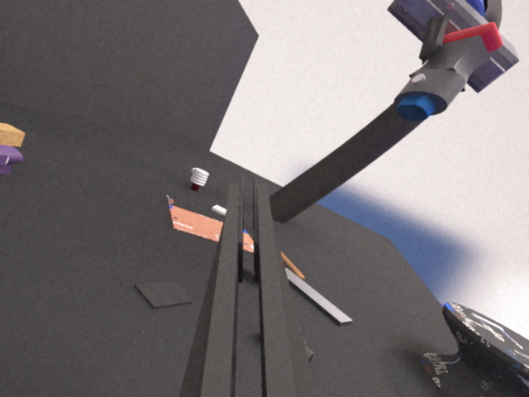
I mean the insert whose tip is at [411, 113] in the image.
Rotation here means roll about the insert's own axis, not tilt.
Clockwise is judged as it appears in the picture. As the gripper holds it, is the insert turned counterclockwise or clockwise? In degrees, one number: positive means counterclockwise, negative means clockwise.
-23

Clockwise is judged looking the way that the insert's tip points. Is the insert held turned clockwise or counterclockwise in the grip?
counterclockwise

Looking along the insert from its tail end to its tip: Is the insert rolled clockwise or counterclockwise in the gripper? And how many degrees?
23° counterclockwise

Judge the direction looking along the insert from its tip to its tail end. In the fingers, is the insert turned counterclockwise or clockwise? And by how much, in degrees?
23° clockwise
